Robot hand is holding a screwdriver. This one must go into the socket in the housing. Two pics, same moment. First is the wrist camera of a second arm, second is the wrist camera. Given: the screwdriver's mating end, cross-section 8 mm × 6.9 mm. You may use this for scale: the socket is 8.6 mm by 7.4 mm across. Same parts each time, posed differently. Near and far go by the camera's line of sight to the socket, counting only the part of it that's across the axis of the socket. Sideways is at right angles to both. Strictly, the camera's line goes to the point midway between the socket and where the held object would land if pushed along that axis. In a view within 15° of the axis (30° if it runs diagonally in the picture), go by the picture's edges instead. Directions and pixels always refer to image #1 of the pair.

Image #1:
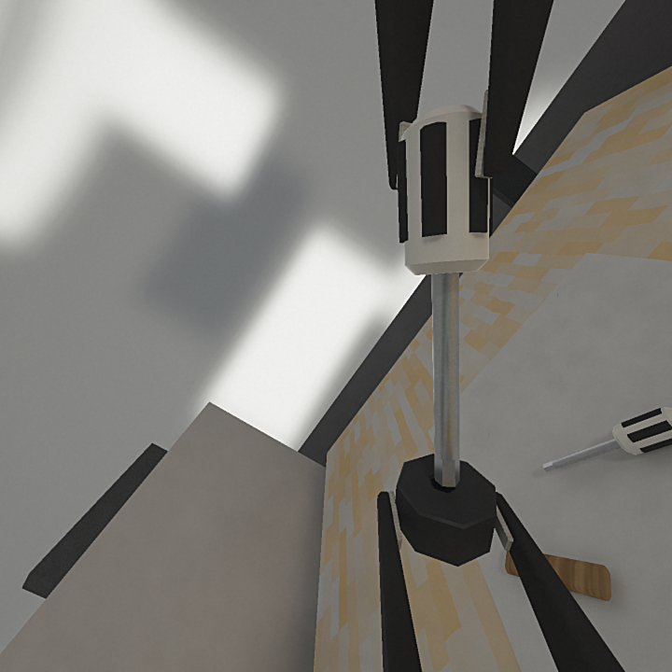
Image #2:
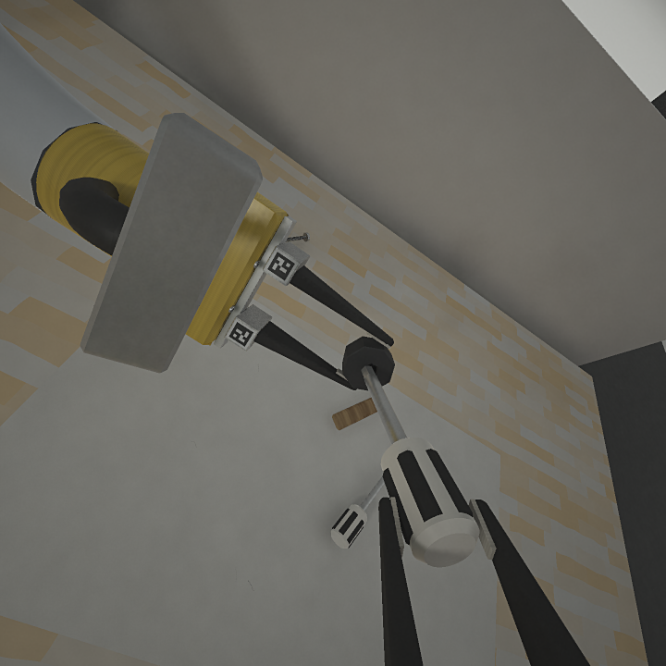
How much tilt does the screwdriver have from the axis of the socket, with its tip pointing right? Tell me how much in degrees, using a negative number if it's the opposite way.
7
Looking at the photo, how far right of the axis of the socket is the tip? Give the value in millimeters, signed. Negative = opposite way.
1.2
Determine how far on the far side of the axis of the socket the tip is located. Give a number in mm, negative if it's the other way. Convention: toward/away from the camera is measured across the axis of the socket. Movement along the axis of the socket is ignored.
-3.5
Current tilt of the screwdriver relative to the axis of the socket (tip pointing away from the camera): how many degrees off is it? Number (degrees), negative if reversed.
-7
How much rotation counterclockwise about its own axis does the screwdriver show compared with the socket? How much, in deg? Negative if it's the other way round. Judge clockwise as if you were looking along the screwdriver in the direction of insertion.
21
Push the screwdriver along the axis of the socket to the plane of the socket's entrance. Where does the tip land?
(445, 489)
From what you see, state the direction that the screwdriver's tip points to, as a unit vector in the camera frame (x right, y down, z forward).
[0.06, 0.99, 0.16]
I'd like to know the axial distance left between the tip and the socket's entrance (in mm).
3.4 mm

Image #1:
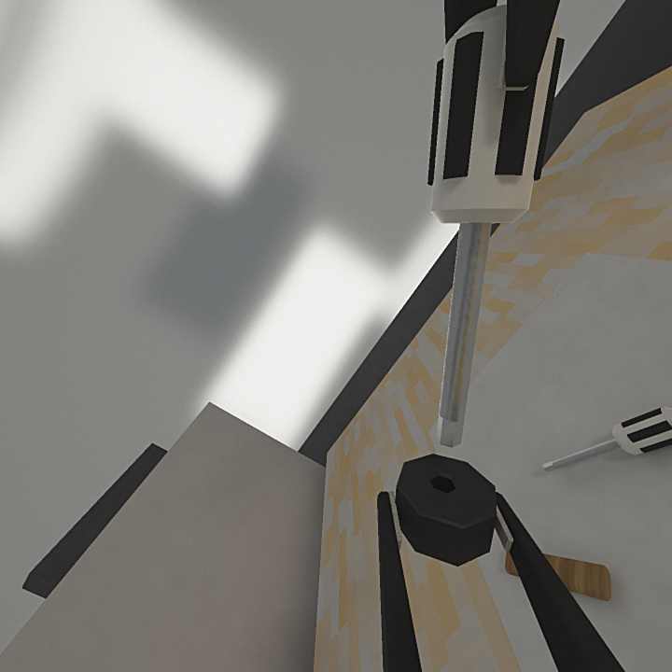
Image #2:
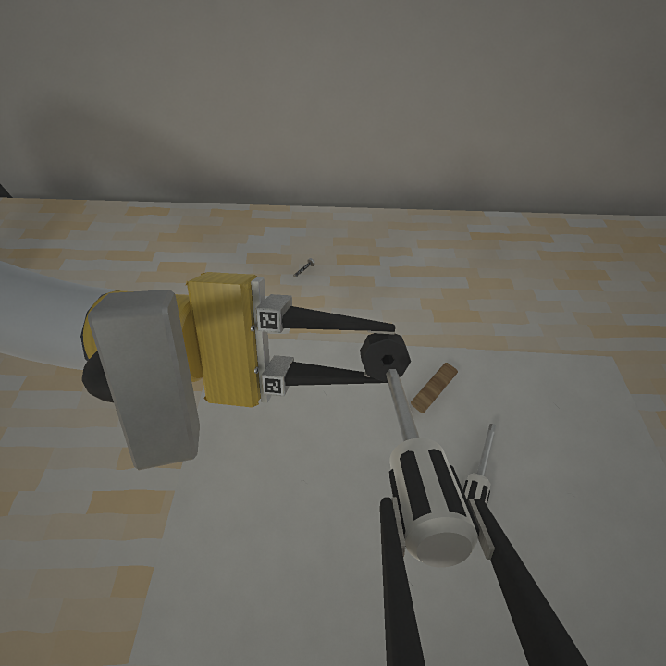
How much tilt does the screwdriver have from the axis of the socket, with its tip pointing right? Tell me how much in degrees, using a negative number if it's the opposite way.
0
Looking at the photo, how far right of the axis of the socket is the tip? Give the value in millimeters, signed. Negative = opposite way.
0.0
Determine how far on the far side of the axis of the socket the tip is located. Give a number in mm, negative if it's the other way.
0.0
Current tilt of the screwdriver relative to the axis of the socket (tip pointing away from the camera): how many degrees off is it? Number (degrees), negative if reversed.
0
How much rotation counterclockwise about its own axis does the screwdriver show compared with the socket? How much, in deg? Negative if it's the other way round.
0
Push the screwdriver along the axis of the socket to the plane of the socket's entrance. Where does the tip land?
(443, 481)
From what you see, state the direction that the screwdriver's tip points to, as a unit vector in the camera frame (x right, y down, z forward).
[0.00, 0.95, 0.31]
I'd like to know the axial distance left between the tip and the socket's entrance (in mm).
16.7 mm

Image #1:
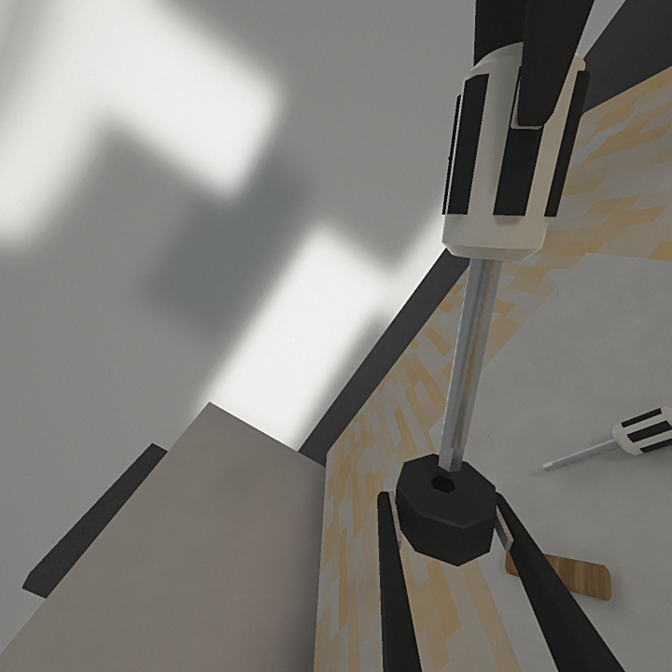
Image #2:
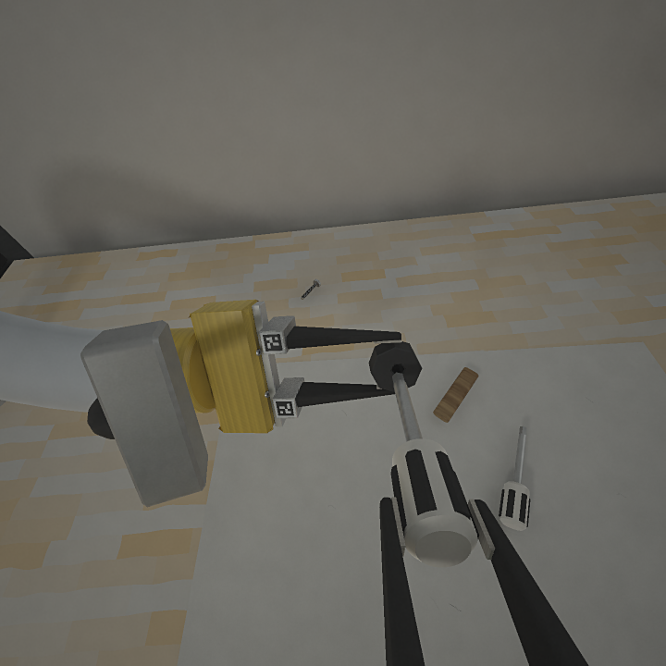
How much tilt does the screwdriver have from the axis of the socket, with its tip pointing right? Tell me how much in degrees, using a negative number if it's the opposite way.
-2
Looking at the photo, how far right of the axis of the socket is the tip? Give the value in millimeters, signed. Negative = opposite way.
1.1
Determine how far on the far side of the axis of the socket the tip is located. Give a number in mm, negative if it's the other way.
-1.4
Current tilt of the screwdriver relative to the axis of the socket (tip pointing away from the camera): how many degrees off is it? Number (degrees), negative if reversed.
1
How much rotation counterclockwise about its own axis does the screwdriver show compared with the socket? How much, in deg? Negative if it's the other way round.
-17
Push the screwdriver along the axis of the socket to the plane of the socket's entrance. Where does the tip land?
(446, 485)
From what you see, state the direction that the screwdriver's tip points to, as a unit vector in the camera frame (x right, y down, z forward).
[-0.03, 0.94, 0.35]
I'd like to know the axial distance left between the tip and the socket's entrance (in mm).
8.5 mm

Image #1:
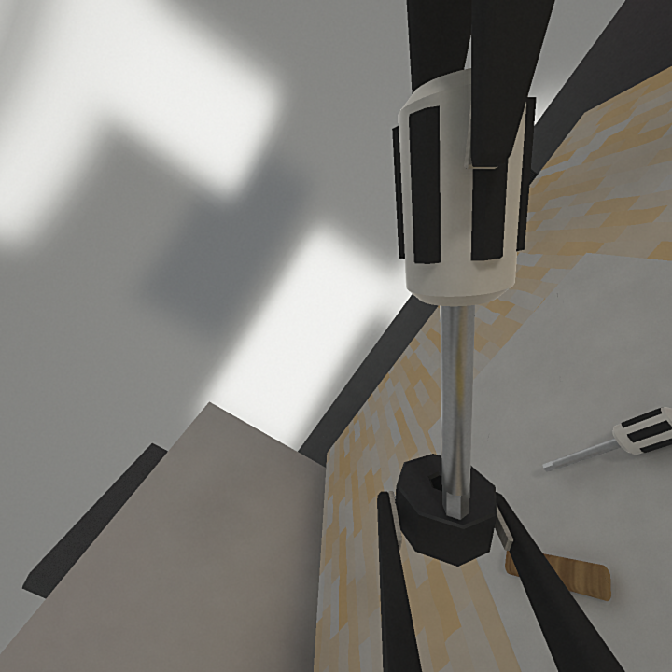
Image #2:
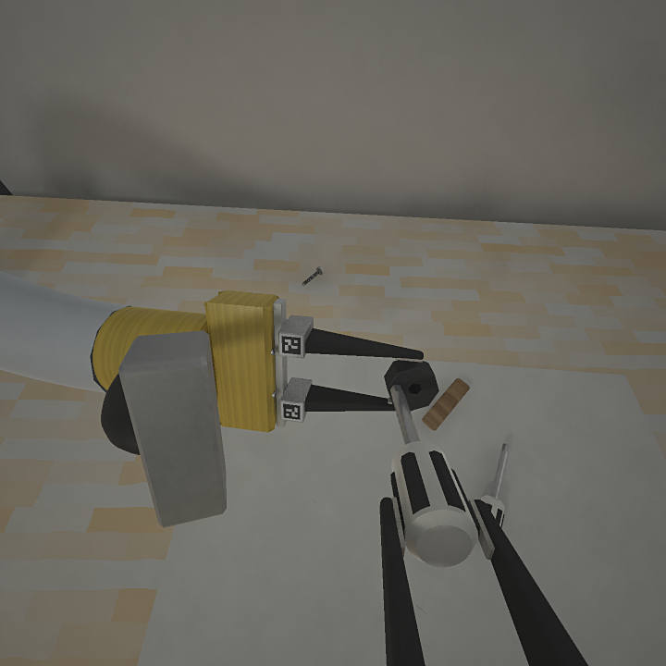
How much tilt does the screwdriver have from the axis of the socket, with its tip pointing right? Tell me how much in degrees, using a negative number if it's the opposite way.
5
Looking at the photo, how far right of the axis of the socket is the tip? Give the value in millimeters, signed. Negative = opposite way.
4.9
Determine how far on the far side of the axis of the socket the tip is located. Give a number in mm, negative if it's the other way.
-11.6
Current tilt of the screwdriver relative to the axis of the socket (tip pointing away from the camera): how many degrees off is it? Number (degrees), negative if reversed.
5
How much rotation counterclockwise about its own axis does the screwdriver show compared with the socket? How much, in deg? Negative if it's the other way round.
1
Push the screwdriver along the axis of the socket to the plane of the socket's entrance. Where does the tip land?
(455, 511)
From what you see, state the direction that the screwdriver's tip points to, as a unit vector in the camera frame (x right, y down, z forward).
[0.12, 0.93, 0.35]
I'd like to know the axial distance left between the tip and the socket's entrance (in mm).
0.6 mm
